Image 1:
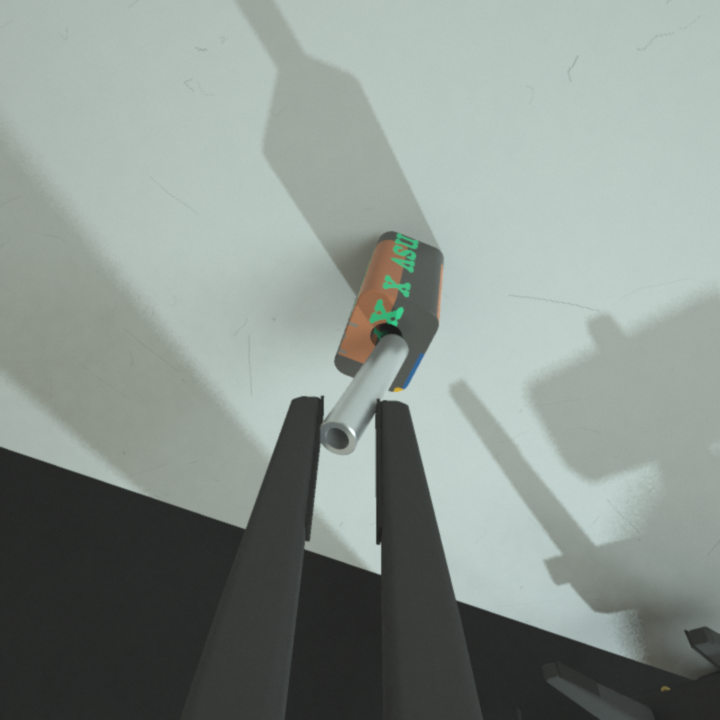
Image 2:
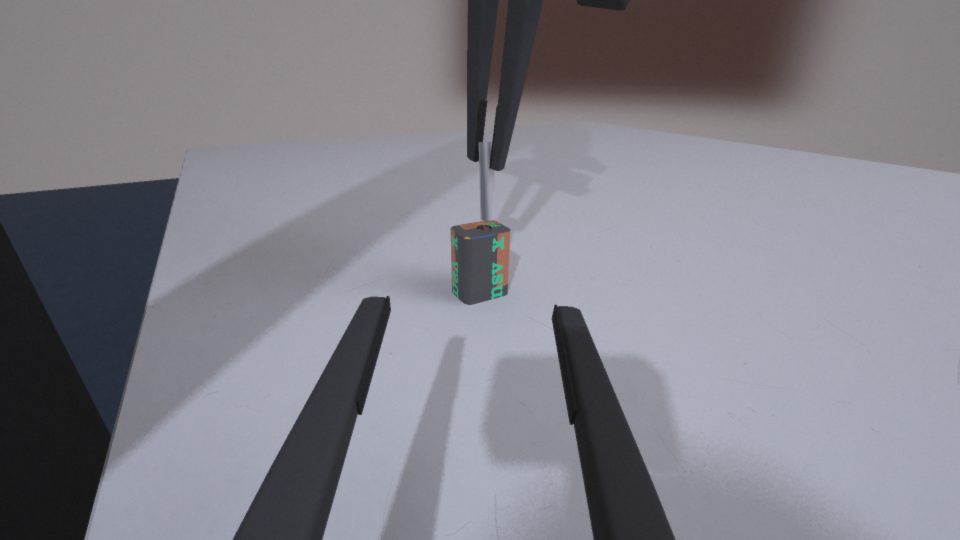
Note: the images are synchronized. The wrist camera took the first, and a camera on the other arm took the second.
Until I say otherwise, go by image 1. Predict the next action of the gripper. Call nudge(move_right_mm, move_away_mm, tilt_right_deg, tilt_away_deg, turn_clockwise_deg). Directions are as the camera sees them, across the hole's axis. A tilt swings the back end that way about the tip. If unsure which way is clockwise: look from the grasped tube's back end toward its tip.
nudge(-2.9, 0.5, 10, 6, 0)
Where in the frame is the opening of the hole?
(386, 337)
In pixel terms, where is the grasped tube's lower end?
(393, 348)
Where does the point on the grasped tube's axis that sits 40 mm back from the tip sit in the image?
(350, 417)
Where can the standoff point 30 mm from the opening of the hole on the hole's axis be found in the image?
(373, 396)
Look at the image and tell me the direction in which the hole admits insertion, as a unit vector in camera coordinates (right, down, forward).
[0.16, -0.58, 0.80]
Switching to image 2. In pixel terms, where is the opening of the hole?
(484, 227)
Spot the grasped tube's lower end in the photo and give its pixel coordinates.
(487, 219)
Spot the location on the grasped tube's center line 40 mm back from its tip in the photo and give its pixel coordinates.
(486, 156)
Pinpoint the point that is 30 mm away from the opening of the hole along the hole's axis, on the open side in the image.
(484, 183)
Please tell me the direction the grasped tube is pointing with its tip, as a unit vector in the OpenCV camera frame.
[0.03, 0.97, 0.24]
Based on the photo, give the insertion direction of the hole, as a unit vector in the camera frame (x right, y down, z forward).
[-0.01, 0.90, 0.43]
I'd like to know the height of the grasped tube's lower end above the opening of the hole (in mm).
6.3 mm
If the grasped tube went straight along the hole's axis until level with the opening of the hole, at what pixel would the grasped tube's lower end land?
(487, 228)
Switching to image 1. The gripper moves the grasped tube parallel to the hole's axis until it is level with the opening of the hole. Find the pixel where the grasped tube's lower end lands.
(395, 337)
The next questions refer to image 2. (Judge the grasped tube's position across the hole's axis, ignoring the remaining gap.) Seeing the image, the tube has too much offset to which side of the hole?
The right
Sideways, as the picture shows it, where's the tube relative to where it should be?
Too far right
